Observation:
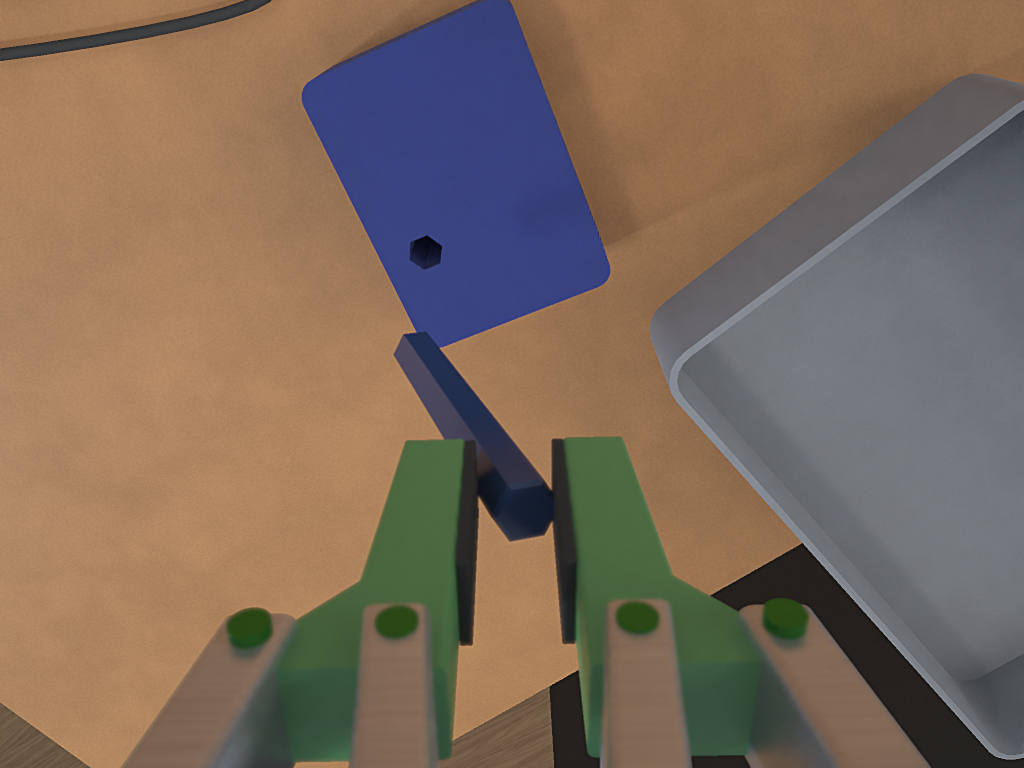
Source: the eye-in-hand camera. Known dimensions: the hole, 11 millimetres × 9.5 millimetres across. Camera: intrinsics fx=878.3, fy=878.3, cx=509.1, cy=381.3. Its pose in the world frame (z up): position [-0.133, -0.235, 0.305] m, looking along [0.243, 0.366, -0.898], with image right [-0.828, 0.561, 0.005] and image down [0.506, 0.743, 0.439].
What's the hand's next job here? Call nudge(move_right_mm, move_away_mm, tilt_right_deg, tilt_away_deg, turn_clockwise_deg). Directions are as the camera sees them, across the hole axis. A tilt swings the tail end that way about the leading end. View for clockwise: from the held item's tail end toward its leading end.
nudge(-3.5, 2.2, -14, 12, -21)
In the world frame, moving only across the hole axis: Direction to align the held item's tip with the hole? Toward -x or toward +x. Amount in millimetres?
3.9 mm +x
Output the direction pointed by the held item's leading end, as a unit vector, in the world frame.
[0.30, -0.06, -0.95]
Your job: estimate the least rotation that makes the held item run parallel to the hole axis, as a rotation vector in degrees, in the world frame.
[3, 18, 0]
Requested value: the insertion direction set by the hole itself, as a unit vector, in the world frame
[0.00, 0.00, -1.00]
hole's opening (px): (425, 252)
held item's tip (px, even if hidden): (415, 351)
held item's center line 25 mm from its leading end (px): (439, 385)
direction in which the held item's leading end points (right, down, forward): [-0.29, -0.31, 0.91]
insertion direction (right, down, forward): [0.00, -0.44, 0.90]
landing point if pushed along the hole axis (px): (438, 249)
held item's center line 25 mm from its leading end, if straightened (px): (404, 402)
